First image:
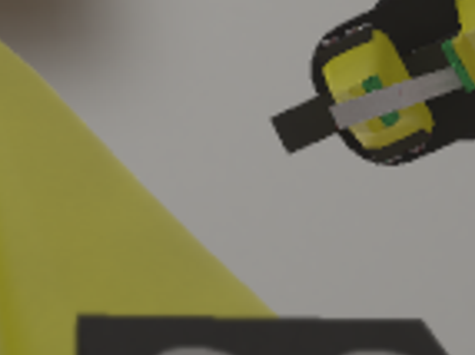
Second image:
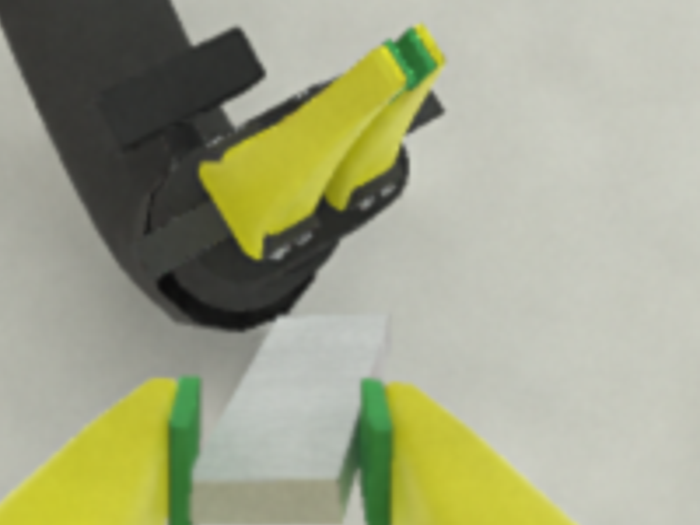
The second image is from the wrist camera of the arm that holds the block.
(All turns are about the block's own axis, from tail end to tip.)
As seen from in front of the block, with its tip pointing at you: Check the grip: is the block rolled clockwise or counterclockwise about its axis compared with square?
Clockwise

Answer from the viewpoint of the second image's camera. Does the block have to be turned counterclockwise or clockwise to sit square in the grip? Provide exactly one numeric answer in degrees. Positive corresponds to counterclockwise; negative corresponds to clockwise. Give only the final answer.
-6

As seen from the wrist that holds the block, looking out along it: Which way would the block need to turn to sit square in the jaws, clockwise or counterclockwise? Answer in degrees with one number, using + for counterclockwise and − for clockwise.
-6

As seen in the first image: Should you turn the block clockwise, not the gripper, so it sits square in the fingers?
No
